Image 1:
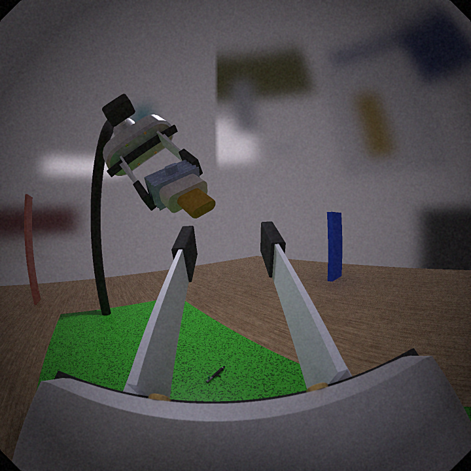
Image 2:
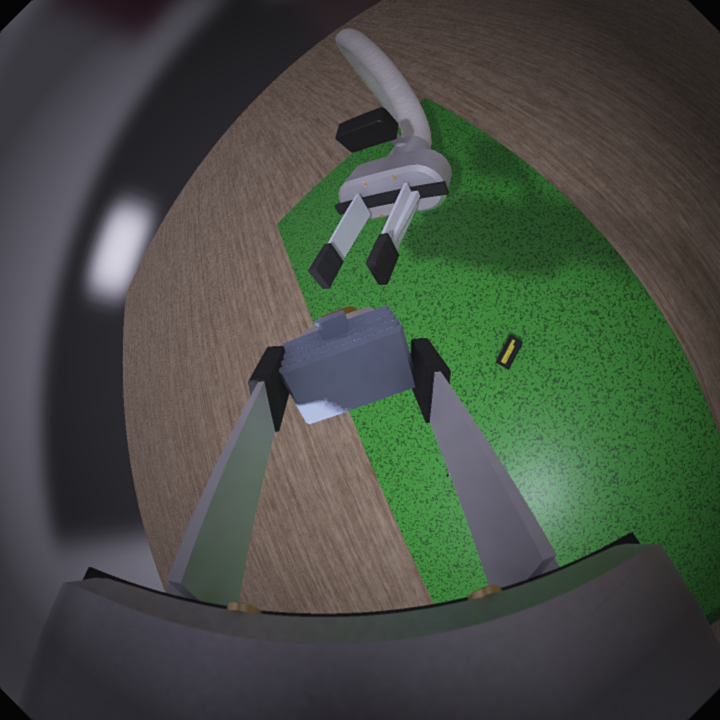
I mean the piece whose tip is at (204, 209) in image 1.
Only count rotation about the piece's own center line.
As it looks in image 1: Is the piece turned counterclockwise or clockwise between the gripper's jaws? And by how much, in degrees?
Clockwise, 16 degrees

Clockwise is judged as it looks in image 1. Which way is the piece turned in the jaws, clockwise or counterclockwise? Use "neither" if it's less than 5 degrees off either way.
Clockwise

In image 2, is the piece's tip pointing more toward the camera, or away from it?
Away
